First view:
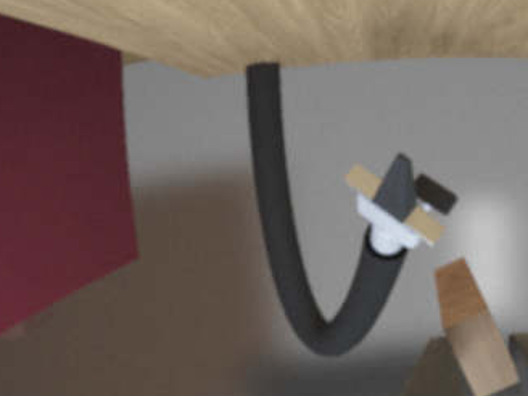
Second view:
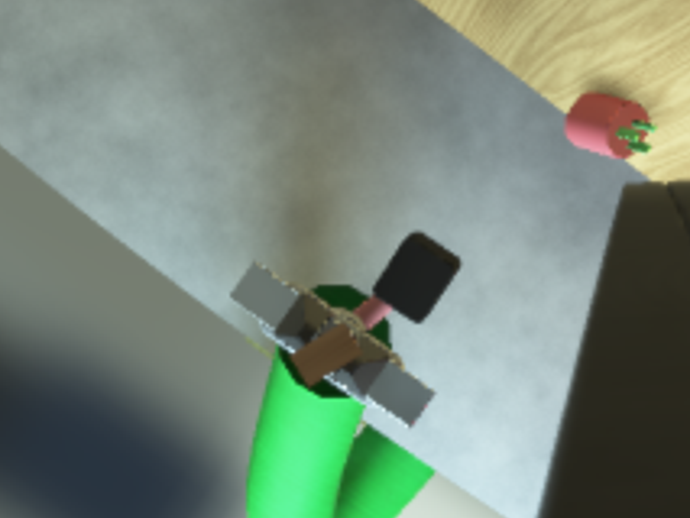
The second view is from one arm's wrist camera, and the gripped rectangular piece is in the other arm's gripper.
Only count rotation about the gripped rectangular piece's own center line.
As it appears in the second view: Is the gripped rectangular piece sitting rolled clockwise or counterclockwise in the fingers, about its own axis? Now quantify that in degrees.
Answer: clockwise, 22.8°
